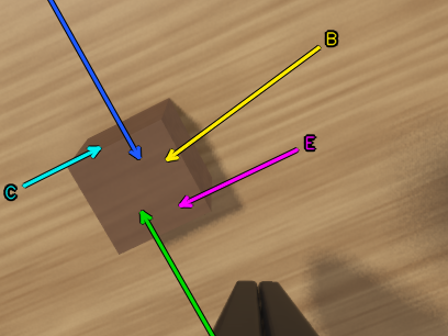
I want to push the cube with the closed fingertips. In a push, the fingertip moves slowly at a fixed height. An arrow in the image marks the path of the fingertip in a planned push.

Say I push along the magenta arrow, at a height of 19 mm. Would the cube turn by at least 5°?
Yes
